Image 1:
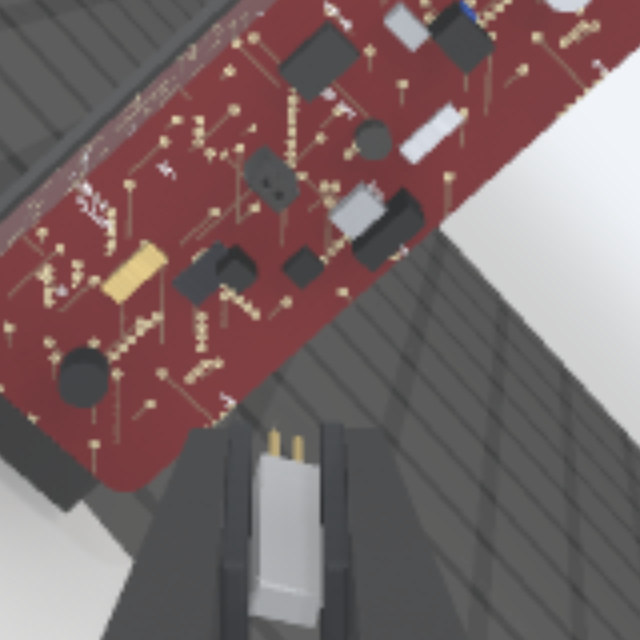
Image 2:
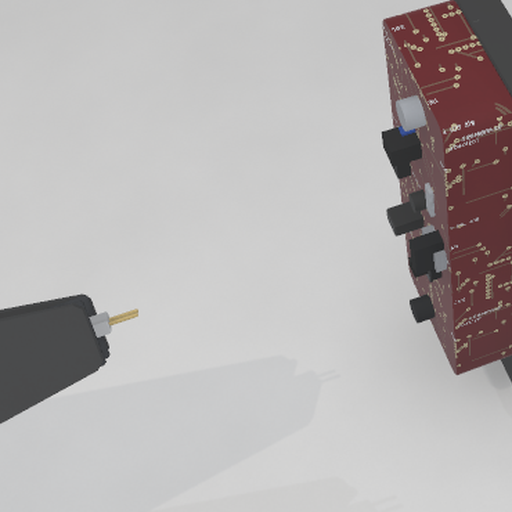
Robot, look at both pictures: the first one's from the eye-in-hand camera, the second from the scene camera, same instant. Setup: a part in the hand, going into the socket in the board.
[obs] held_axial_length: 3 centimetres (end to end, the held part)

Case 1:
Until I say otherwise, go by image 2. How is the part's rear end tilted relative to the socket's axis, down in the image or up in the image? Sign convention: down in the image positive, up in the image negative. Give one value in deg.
0.2

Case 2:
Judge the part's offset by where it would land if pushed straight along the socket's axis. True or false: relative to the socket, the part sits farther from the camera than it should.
True

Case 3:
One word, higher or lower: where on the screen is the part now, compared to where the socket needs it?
lower

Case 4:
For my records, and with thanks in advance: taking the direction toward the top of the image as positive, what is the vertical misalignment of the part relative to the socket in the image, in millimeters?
-1 mm

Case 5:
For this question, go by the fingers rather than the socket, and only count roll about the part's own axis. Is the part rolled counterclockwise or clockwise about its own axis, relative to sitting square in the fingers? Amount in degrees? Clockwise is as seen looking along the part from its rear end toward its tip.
Hard to tell from this view: probably between 38.0° clockwise and 1.0° clockwise. A closer look or another angle would help.

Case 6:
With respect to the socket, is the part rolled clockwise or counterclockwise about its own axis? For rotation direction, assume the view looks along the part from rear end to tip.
counterclockwise

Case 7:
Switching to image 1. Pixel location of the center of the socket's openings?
[272, 189]

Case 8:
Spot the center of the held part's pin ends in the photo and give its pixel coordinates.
[286, 437]

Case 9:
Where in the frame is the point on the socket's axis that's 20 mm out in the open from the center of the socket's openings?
[277, 243]

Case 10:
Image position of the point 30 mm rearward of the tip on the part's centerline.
[286, 605]

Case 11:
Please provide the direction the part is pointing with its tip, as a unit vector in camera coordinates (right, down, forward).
[-0.05, -0.28, 0.96]

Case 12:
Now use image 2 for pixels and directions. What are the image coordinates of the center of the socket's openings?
[390, 222]

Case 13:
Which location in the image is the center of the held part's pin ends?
[138, 312]

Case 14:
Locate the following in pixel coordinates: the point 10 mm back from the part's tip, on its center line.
[99, 325]

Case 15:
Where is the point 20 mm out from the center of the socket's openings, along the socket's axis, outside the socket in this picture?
[319, 246]

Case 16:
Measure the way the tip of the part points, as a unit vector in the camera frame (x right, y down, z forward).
[0.93, -0.31, 0.20]

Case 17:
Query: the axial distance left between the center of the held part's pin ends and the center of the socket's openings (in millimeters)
69 mm

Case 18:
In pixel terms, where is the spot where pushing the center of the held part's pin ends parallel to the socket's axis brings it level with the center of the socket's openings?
[391, 228]

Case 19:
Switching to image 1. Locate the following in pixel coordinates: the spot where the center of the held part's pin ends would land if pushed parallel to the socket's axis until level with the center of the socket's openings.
[266, 200]

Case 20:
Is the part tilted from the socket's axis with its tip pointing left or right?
right

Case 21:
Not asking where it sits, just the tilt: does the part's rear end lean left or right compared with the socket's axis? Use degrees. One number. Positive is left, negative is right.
2.3
